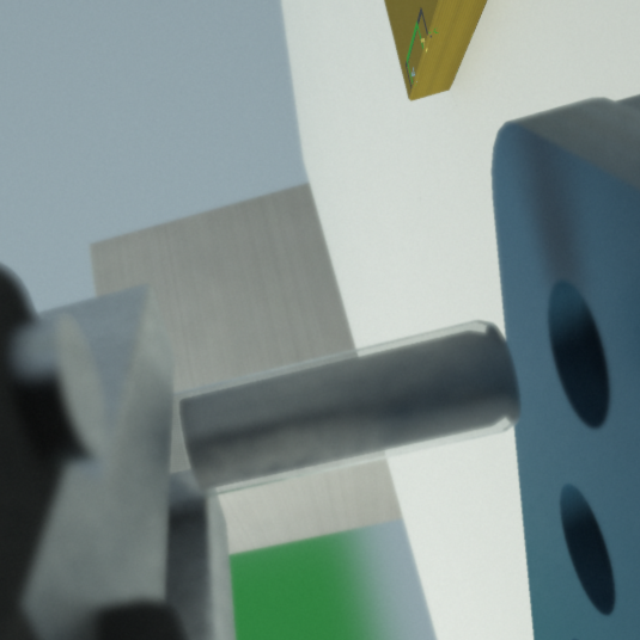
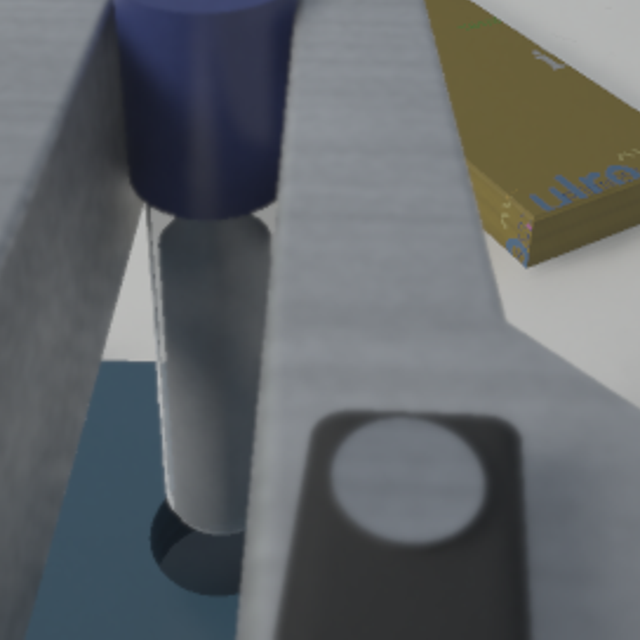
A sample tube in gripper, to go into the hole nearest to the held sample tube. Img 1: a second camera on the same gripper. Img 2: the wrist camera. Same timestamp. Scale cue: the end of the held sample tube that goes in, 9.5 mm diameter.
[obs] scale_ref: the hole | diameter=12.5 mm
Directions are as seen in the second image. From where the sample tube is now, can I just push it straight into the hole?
Yes. It's lined up and straight, so push it straight in.
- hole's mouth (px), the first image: (576, 354)
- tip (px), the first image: (501, 373)
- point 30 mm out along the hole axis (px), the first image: (219, 437)
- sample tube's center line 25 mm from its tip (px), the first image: (205, 441)
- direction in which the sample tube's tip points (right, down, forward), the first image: [0.96, -0.23, -0.17]
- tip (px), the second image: (223, 490)
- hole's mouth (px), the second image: (222, 530)
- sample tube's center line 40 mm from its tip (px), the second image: (209, 72)
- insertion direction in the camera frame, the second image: [-0.01, 0.87, 0.50]
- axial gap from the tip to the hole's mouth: 6 mm
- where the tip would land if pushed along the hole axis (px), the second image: (225, 539)
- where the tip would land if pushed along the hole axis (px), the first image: (580, 355)
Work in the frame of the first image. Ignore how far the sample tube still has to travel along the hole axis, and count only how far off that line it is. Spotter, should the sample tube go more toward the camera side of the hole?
No
